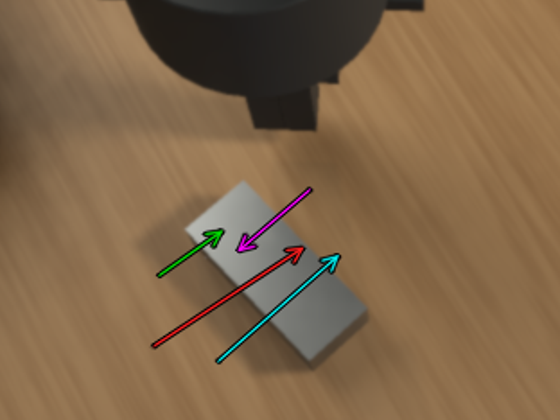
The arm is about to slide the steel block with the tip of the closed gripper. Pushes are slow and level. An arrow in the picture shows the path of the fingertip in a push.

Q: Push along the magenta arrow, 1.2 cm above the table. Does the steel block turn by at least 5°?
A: Yes
